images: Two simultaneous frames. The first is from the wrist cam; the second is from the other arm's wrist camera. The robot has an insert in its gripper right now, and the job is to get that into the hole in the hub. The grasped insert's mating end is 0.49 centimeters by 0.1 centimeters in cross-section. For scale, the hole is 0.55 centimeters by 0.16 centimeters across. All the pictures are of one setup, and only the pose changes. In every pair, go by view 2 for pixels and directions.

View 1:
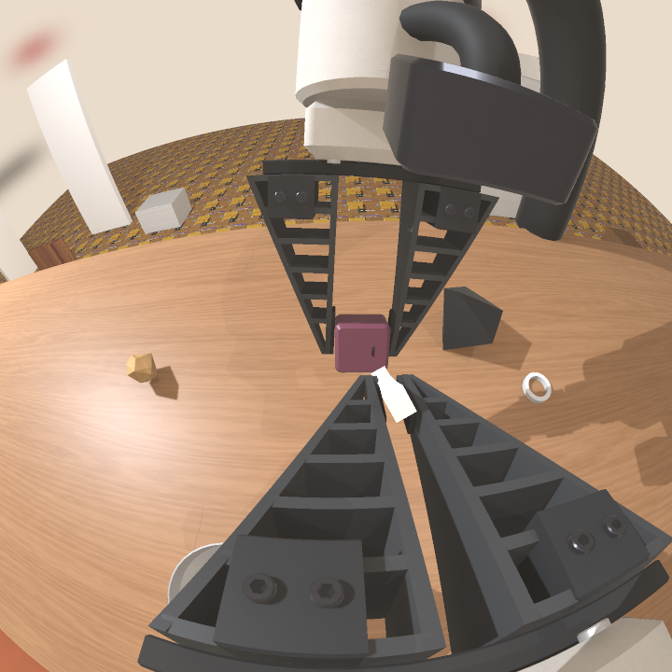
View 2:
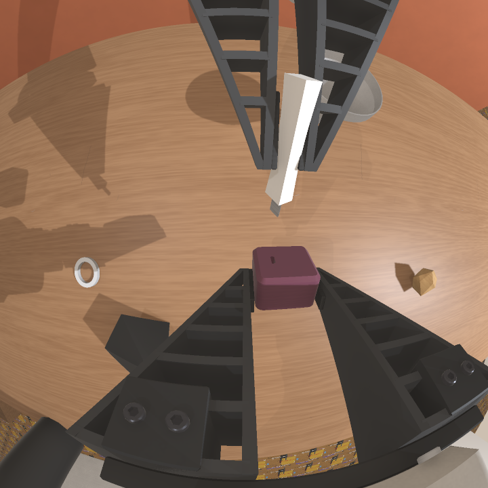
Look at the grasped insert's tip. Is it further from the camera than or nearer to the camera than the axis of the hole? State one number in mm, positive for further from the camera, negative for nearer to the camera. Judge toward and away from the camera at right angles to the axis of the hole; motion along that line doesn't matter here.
0.8

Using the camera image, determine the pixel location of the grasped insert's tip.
x=274, y=212

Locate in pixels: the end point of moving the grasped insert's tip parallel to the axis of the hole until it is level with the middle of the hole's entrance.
x=270, y=258

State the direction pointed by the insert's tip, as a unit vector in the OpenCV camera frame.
[-0.07, 0.61, 0.79]

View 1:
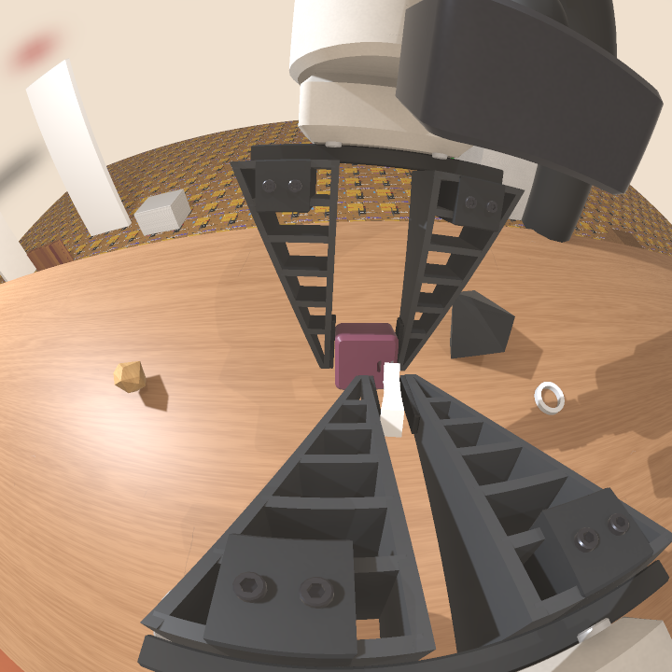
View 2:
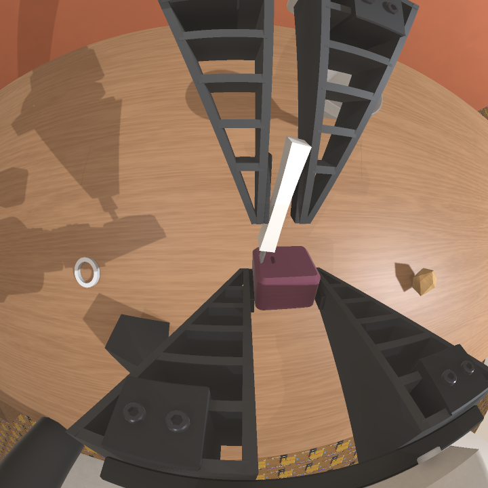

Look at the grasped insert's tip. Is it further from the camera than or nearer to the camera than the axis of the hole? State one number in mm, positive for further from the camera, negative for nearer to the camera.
-1.3

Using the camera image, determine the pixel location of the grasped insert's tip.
x=260, y=259

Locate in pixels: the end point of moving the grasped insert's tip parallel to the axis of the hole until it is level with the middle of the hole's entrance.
x=260, y=260

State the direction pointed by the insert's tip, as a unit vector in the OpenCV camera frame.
[-0.19, 0.75, 0.64]

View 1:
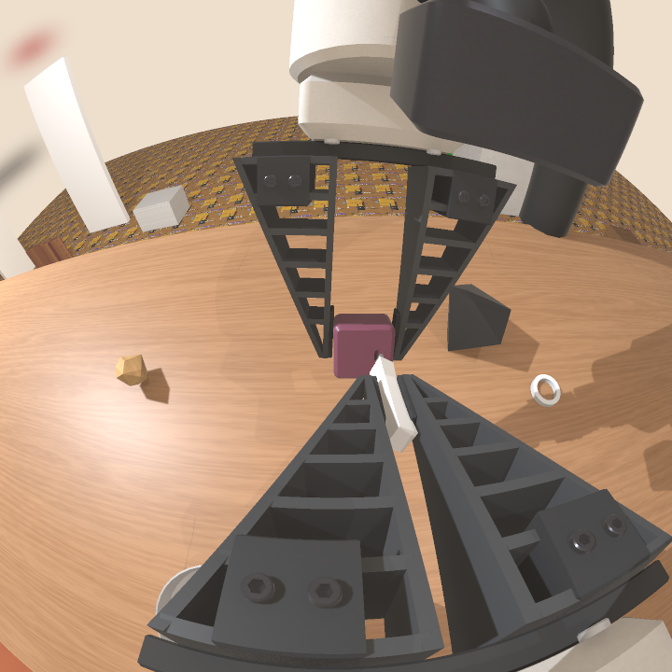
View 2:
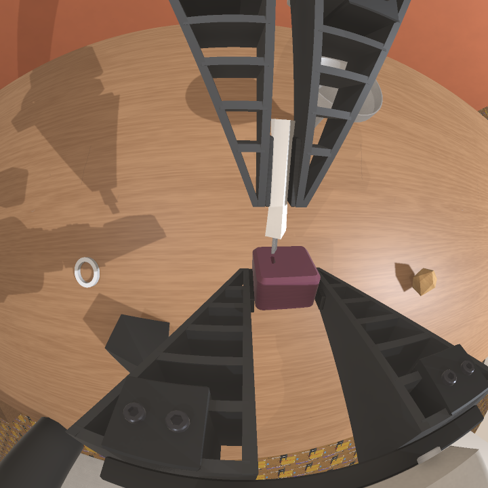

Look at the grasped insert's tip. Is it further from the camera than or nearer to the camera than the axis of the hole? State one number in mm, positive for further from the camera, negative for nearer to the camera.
-1.7

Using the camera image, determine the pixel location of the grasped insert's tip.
x=274, y=251

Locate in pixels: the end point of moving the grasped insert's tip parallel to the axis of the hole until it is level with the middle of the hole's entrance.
x=273, y=262

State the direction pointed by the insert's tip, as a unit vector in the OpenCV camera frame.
[-0.01, 0.85, 0.52]

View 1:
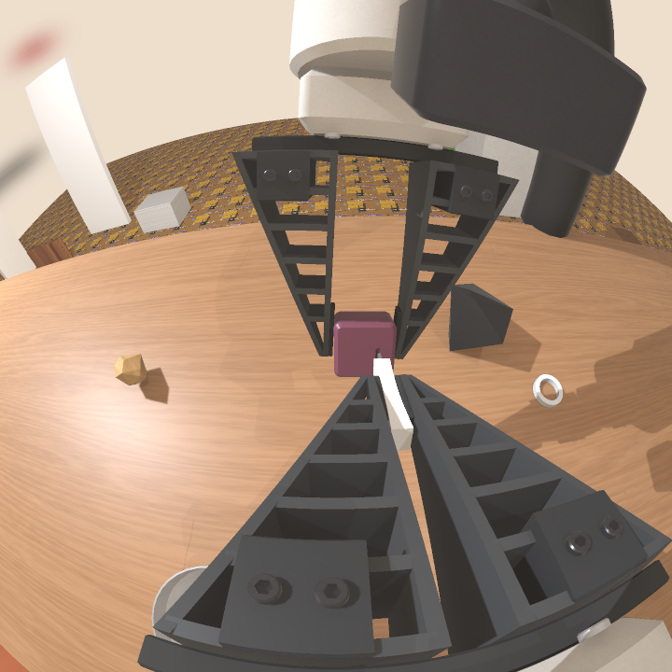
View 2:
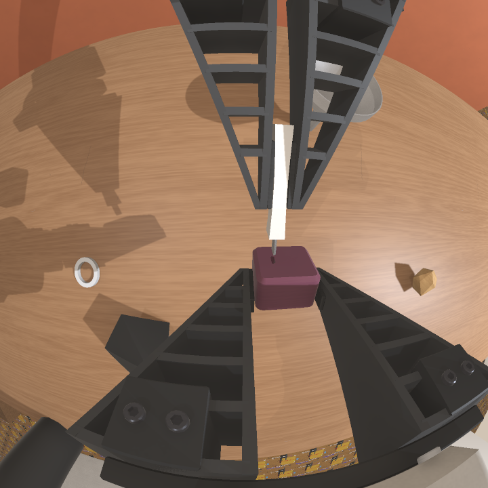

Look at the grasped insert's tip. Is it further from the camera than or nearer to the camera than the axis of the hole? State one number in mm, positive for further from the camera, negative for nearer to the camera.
0.0

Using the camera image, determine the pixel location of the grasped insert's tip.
x=273, y=252

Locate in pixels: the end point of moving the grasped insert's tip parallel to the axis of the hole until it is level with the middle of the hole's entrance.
x=272, y=259

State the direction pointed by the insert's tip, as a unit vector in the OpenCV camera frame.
[-0.01, 0.86, 0.52]
